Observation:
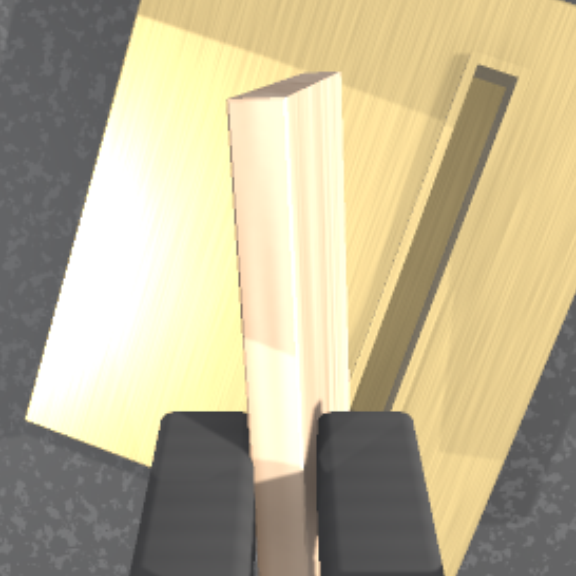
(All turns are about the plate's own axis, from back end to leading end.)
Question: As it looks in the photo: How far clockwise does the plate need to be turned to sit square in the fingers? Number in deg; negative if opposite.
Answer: 2.7
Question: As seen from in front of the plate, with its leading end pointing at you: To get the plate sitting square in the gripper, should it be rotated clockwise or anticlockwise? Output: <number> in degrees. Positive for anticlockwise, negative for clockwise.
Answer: 2.7
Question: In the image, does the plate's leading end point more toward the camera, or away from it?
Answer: Away
